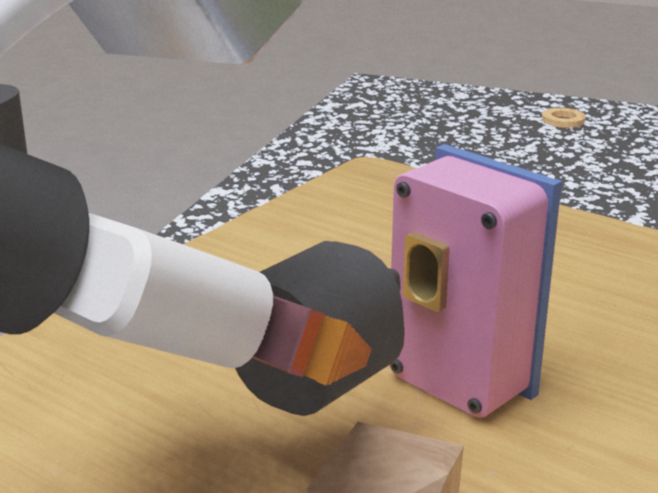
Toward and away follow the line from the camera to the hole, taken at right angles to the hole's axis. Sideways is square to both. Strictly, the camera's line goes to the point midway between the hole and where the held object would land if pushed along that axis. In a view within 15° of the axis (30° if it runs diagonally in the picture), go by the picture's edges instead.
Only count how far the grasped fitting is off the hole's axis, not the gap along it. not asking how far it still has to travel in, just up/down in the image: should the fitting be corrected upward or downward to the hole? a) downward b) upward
a

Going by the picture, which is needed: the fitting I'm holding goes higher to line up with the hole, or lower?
lower

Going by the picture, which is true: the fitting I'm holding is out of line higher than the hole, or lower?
higher

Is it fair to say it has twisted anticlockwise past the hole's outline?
Yes

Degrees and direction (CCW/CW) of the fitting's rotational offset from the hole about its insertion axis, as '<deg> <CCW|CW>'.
7.9 CCW

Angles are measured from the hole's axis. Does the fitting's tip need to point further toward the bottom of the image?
Yes

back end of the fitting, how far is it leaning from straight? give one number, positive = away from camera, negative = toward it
-2.8°

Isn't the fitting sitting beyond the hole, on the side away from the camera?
Yes

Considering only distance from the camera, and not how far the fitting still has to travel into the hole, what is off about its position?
It is too far from the camera
